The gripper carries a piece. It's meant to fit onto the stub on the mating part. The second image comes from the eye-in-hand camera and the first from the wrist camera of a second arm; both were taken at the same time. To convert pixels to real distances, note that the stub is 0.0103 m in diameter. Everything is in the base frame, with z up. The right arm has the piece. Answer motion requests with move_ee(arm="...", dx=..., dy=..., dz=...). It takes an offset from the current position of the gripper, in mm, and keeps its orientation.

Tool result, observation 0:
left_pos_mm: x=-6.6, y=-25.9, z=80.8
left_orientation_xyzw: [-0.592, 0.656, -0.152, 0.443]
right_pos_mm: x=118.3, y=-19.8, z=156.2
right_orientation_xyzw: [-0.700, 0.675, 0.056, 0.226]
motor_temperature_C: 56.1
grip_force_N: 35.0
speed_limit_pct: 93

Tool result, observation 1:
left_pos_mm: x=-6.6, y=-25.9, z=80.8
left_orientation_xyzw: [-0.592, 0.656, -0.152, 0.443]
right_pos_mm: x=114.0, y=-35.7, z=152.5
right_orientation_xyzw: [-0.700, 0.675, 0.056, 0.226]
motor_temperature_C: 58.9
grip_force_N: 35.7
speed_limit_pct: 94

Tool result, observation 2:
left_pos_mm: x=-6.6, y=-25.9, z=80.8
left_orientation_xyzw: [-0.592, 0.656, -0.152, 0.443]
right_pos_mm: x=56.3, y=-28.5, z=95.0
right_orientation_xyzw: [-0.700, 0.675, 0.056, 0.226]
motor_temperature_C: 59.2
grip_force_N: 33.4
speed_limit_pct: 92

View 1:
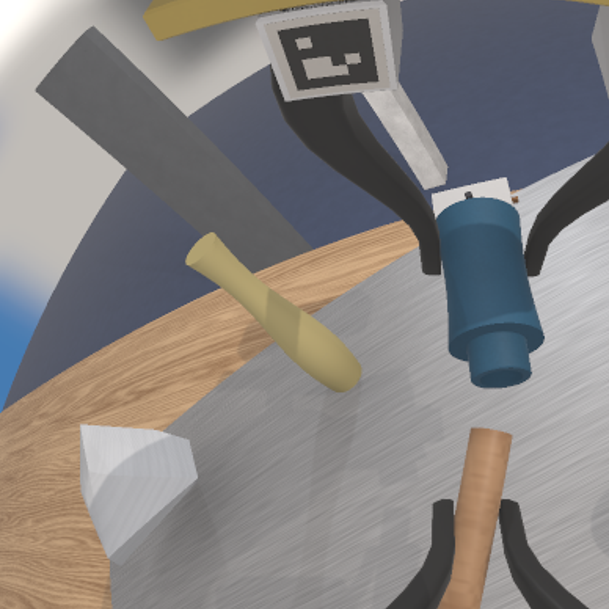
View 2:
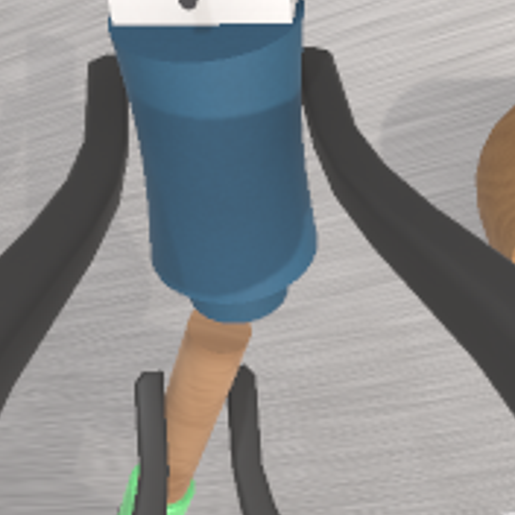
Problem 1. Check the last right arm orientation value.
[-0.700, 0.675, 0.056, 0.226]
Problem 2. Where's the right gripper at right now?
x=56.3, y=-28.5, z=95.0
